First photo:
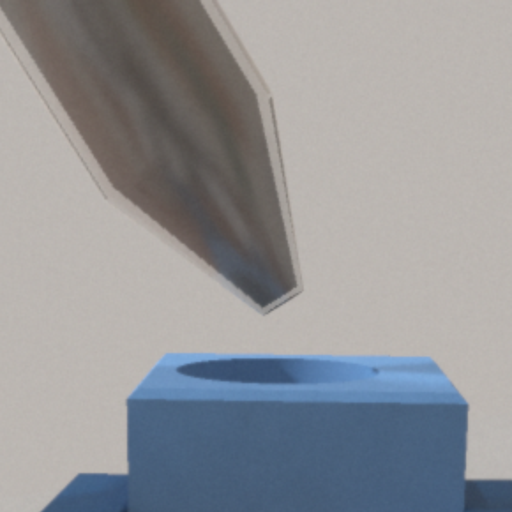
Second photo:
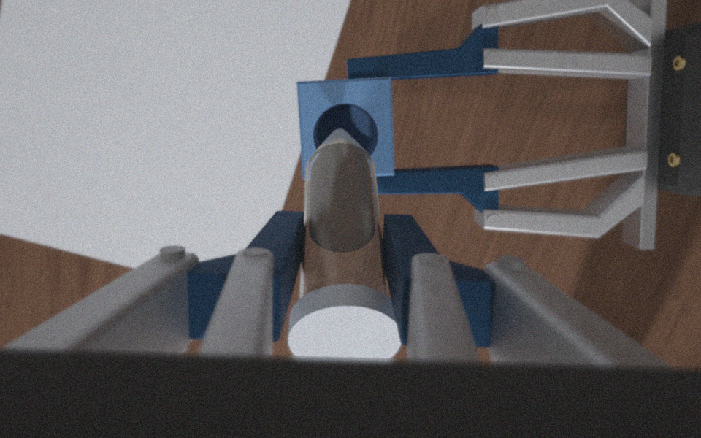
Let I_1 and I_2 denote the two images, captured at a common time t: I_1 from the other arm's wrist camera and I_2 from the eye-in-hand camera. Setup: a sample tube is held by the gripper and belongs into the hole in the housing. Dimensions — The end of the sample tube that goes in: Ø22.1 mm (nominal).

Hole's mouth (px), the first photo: [277, 370]
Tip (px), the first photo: [283, 302]
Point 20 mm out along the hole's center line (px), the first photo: [279, 188]
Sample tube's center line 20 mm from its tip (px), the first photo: [188, 147]
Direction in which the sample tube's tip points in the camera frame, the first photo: [0.53, 0.83, 0.19]
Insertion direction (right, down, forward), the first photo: [-0.02, 0.97, 0.24]
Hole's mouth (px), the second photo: [345, 135]
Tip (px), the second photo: [339, 135]
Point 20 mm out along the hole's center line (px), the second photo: [346, 138]
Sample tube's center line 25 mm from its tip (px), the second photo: [340, 182]
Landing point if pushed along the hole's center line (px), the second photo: [339, 134]
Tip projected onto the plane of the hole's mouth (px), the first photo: [282, 367]

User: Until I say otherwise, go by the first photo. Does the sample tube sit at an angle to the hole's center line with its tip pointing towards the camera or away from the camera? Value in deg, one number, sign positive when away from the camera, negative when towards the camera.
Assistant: -1

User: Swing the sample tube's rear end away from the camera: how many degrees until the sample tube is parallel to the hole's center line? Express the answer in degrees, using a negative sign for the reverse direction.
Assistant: -1

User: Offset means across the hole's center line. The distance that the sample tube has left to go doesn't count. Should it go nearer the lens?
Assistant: Yes

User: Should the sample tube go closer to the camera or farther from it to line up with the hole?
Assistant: Closer

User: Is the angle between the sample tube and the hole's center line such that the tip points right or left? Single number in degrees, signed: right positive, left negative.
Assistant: 33

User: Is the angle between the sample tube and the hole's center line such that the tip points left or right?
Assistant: Right
